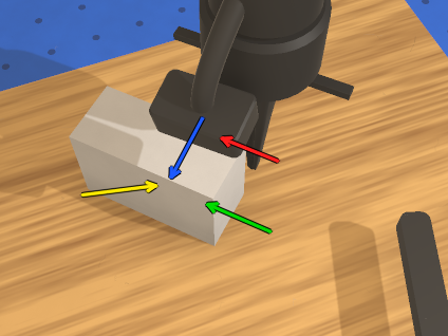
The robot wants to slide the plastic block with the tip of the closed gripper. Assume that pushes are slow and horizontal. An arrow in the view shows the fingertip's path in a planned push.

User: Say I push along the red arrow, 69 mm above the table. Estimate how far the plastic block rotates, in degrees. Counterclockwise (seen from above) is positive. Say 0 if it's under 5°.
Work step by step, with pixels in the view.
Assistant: The push goes from (277, 160) to (222, 138).
In the view, it goes mostly left.
The center of mass is at (161, 167). Projected to the push's height, it's at (157, 144).
The push's line passes above the center of mass.
Pushing left, above the center of mass, turns it counterclockwise.
Answer: 7
